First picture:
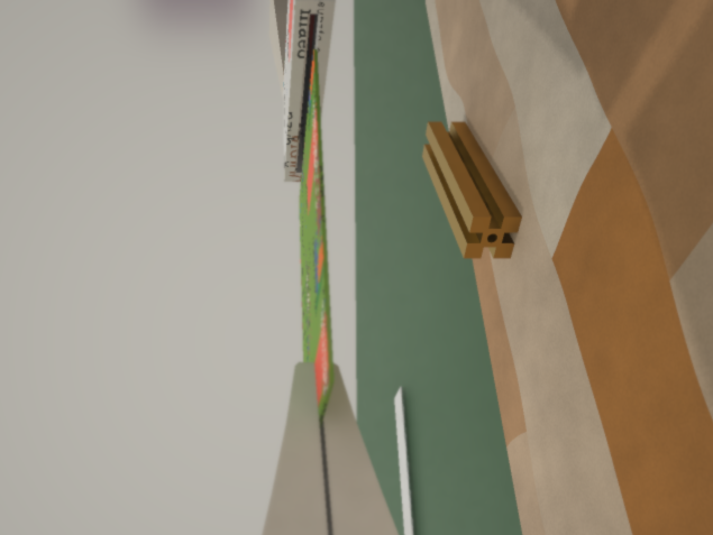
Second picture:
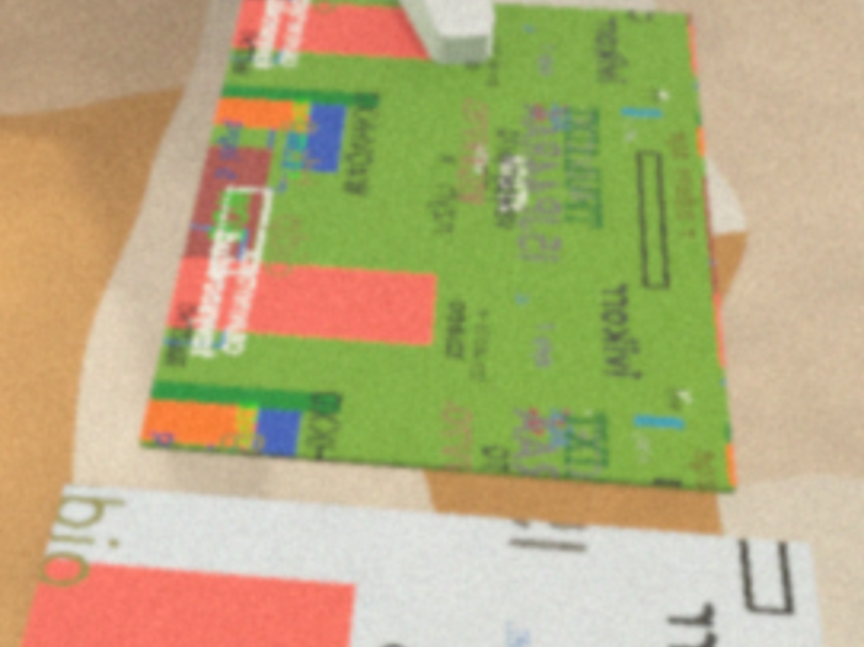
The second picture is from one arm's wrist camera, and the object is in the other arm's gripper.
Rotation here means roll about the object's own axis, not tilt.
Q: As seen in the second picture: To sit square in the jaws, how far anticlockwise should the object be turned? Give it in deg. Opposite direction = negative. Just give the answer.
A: 0
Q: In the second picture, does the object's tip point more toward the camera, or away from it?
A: Toward
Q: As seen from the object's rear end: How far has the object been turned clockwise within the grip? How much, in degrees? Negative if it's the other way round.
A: 0
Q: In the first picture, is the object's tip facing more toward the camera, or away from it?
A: Away
